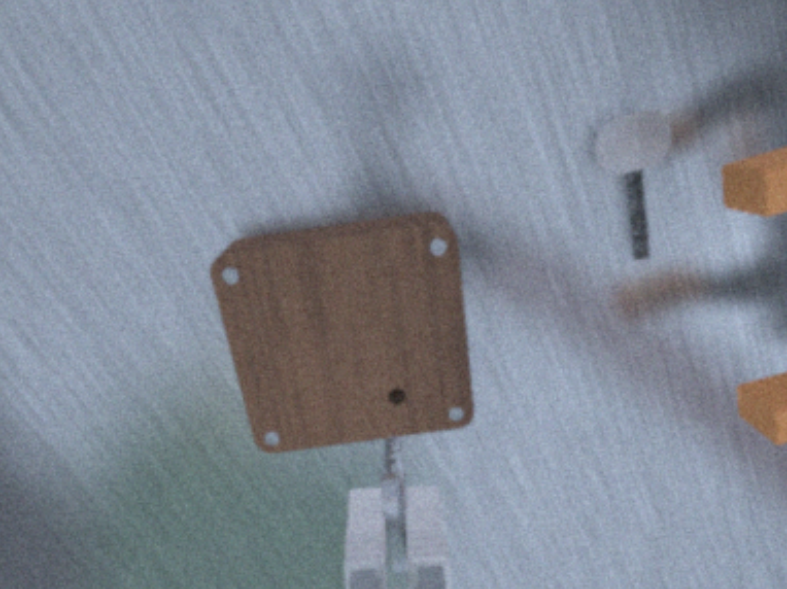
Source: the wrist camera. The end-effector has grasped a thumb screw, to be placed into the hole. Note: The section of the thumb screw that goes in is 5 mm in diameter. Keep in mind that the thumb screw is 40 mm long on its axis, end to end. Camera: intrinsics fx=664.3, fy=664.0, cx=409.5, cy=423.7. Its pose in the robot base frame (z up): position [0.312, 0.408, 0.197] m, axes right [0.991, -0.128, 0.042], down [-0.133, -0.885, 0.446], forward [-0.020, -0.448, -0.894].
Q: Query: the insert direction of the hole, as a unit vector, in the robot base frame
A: [0.00, 0.00, -1.00]
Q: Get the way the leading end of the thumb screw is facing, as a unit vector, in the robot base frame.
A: [0.01, 0.03, -1.00]
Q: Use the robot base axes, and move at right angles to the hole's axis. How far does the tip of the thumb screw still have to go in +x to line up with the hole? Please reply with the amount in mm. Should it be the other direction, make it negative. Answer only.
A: 1.3
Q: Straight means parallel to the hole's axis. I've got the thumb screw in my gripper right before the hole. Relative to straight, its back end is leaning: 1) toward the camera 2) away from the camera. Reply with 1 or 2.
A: 2
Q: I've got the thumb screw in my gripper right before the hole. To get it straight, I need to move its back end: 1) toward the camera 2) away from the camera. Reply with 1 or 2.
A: 1
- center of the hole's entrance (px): (396, 396)
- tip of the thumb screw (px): (394, 444)
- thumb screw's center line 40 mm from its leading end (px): (396, 545)
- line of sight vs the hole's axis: 24°
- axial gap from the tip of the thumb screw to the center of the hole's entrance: 29.9 mm
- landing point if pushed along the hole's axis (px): (391, 395)
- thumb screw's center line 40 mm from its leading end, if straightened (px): (398, 540)
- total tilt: 2°
